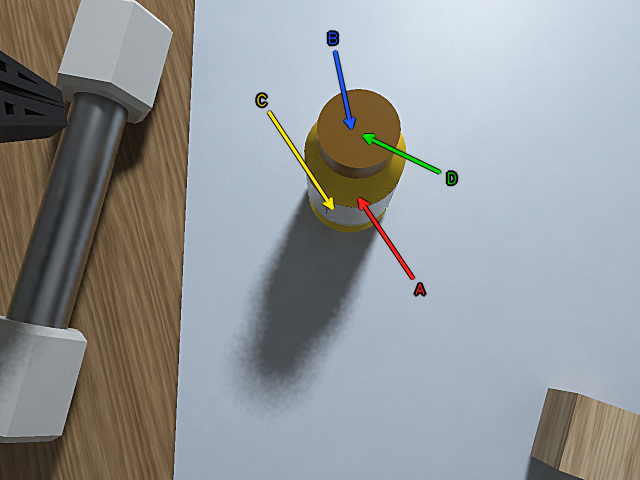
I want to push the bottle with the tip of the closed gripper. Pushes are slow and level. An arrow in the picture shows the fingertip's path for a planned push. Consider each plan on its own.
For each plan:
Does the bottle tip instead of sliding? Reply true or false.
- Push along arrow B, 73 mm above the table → true
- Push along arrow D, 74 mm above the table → true
